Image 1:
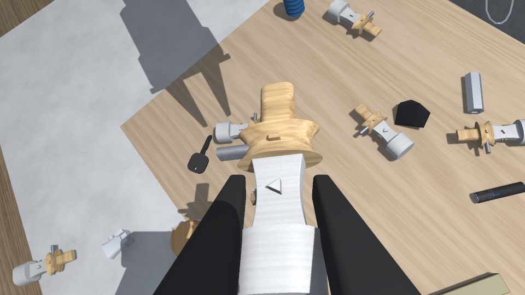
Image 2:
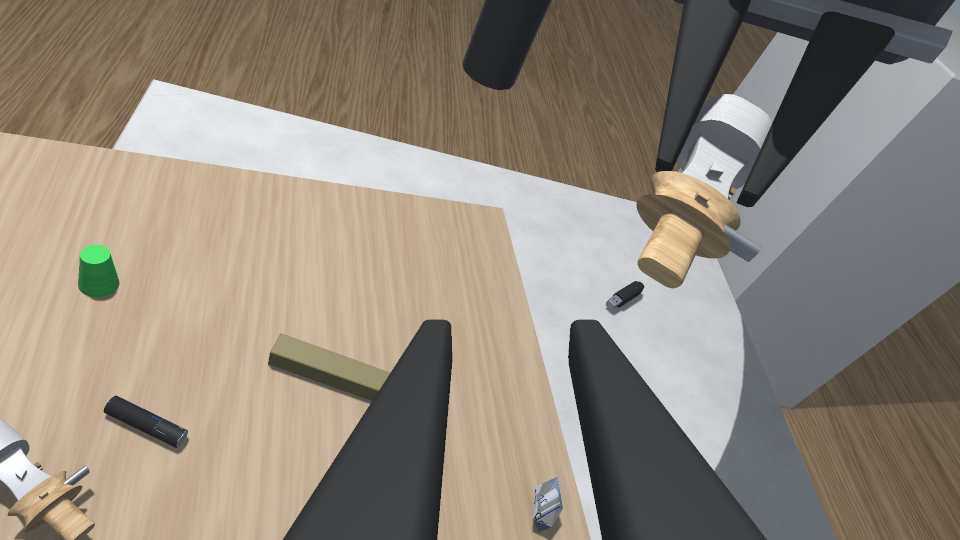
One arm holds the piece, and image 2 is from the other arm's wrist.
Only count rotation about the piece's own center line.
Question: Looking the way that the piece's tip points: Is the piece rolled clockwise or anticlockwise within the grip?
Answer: Anticlockwise
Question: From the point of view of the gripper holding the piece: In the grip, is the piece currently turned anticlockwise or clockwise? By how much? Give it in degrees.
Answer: 13° anticlockwise
